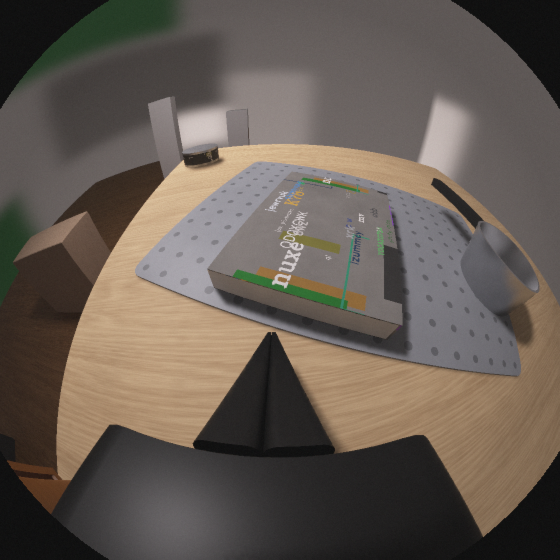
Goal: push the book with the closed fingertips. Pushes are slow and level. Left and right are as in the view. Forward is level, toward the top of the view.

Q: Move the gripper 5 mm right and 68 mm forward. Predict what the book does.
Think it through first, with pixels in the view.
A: The push goes from (271, 336) to (279, 258).
In the view, it goes mostly up.
The center of mass is at (326, 224). Projected to the push's height, it's at (327, 219).
The push's line passes left of the center of mass.
Pushing up, left of the center of mass, turns it clockwise.
Answer: It slides, and turns clockwise by about 5° (seen from above).
